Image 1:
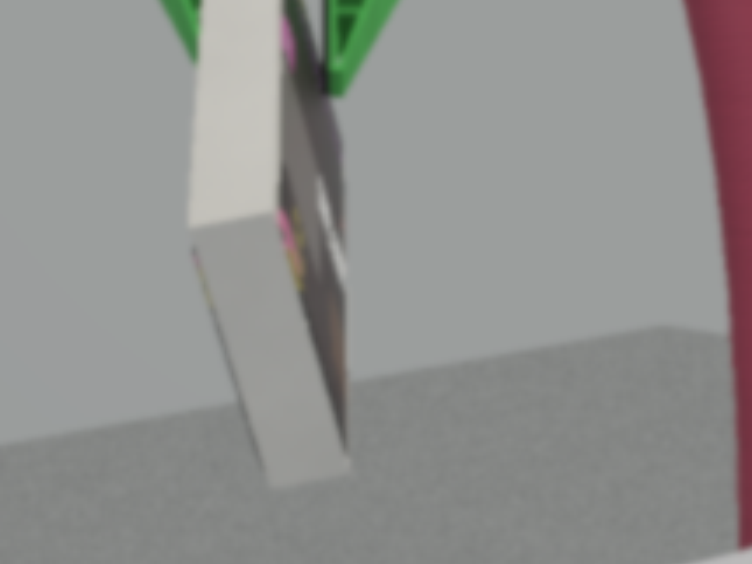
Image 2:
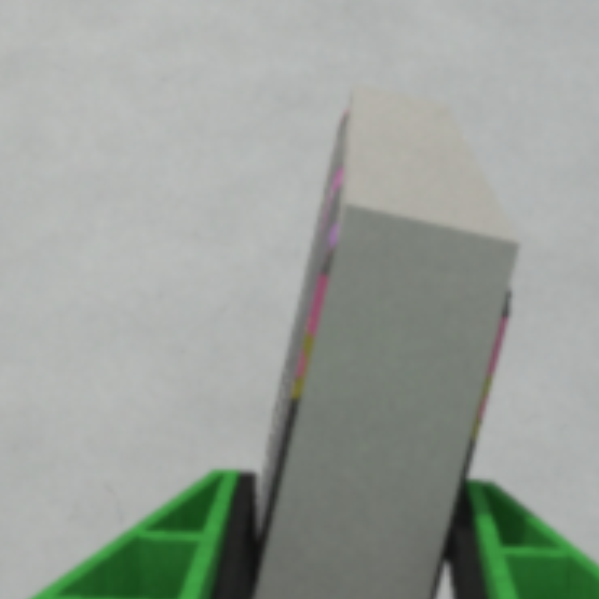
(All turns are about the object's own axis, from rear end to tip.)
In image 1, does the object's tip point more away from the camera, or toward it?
Toward
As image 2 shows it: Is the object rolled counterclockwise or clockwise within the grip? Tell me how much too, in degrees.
Clockwise, 12°
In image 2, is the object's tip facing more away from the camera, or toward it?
Away
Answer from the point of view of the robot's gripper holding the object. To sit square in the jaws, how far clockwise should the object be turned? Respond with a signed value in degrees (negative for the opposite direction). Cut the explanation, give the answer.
-12
